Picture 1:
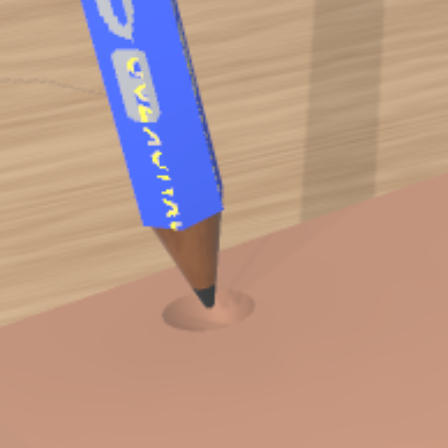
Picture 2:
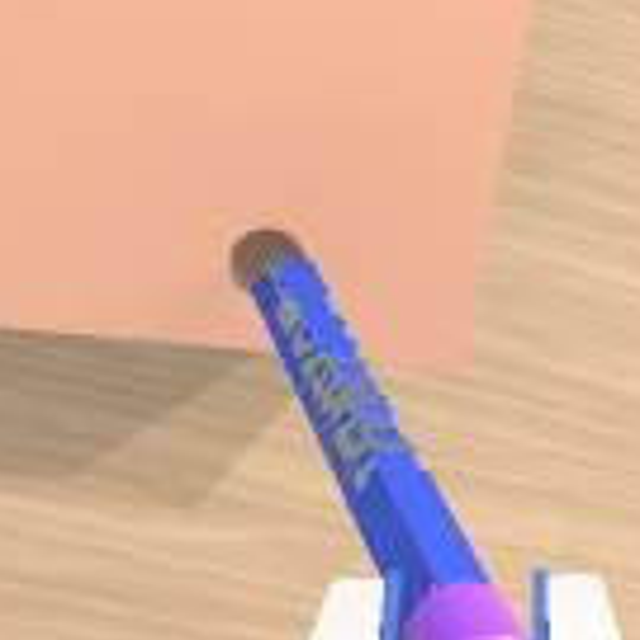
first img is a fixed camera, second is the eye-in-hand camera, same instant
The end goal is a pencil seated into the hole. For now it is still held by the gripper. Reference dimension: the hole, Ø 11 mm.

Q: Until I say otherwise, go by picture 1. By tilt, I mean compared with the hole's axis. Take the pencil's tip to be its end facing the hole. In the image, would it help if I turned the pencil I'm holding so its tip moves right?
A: No
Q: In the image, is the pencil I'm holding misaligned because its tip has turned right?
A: Yes
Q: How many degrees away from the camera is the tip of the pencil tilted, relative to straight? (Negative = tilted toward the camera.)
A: 7°
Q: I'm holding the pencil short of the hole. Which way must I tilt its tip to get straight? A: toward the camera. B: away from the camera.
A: A
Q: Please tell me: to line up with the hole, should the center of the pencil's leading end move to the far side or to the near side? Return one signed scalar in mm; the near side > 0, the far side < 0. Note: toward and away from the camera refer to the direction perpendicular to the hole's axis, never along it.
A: -1.5
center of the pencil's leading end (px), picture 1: [209, 306]
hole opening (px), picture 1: [208, 309]
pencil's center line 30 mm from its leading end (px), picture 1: [150, 81]
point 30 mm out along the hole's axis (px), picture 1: [174, 68]
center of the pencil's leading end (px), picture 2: [272, 257]
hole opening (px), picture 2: [267, 263]
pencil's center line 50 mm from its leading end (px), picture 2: [339, 392]
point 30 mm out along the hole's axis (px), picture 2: [268, 351]
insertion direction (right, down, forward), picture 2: [-0.14, -0.53, 0.83]
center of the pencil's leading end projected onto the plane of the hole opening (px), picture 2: [271, 254]
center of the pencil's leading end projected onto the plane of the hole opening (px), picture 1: [210, 315]
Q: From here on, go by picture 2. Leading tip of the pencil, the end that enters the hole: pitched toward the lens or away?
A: Away
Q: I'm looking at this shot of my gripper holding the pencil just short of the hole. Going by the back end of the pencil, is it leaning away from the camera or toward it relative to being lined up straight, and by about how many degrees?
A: Toward the camera, 3°
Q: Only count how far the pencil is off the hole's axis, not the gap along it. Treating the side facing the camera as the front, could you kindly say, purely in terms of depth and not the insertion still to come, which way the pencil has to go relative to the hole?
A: Toward the back
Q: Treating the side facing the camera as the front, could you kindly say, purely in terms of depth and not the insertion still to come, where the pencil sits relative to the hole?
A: In front of it
